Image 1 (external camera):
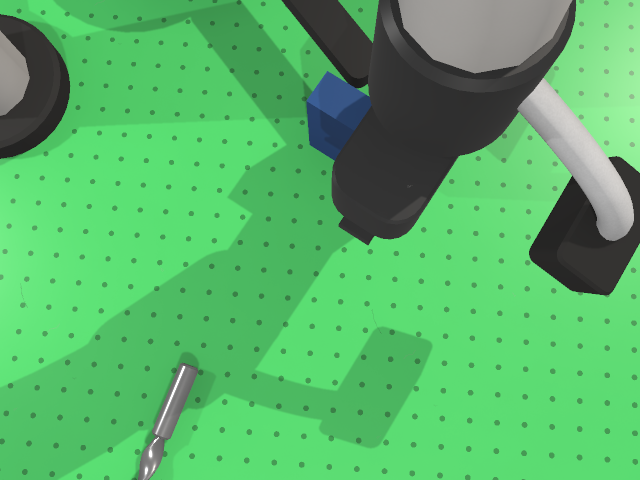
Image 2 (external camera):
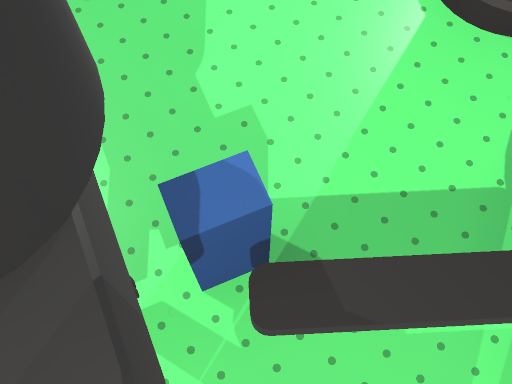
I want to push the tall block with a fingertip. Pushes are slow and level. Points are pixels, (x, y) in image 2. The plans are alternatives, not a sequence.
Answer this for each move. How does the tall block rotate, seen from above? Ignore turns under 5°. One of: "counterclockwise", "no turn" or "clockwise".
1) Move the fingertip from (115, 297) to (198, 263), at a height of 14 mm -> no turn
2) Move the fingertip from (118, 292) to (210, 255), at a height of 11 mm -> no turn
